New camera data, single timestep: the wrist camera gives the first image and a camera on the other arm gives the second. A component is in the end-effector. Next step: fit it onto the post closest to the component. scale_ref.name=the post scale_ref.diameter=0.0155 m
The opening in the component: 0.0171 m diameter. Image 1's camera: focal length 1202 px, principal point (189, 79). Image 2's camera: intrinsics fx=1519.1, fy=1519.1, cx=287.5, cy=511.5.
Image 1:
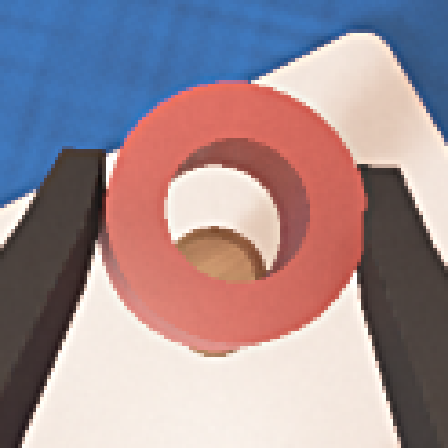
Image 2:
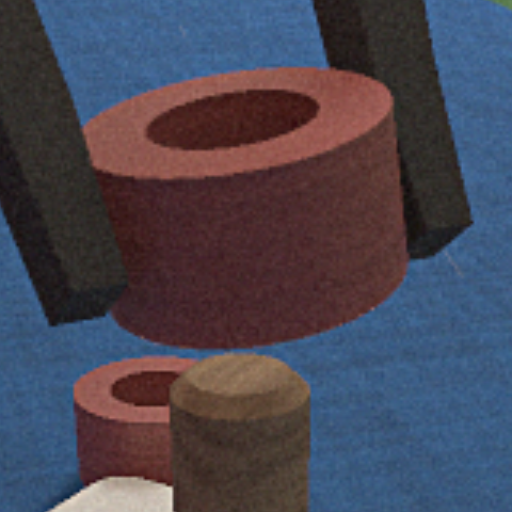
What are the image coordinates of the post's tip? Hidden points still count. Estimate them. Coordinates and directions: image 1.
(213, 279)
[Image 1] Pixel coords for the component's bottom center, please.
(216, 230)
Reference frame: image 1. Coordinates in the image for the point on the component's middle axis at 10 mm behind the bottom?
(228, 218)
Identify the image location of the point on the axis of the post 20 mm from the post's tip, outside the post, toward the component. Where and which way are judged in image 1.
(212, 261)
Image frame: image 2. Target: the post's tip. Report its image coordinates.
(239, 373)
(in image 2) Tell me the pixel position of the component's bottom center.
(257, 281)
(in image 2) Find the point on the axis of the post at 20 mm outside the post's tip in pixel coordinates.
(236, 194)
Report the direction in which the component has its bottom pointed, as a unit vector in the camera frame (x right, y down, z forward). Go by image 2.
[0.13, 0.84, 0.53]
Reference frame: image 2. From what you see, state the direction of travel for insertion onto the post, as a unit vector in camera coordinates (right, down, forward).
[0.00, 0.88, 0.48]
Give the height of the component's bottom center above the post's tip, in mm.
12.2
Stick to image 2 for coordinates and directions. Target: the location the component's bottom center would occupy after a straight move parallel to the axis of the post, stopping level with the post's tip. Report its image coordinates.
(258, 390)
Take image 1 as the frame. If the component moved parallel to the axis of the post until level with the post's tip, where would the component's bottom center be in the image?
(216, 243)
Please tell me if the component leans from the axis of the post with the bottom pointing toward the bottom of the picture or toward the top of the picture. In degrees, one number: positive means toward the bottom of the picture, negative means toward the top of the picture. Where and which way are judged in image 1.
-1
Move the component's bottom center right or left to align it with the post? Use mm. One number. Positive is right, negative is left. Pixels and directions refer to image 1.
-0.5
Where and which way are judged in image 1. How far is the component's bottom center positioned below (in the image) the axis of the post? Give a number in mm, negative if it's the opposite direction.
-5.0
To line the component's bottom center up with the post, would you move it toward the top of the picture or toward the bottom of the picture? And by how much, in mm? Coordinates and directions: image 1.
5.0 mm down
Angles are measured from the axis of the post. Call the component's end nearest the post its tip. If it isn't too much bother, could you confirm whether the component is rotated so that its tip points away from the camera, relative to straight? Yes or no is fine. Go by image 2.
Yes
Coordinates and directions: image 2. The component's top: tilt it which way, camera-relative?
Away from the camera.
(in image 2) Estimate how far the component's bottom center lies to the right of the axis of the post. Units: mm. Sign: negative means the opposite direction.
2.0
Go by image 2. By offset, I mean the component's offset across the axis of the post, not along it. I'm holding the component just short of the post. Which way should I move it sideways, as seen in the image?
Left.
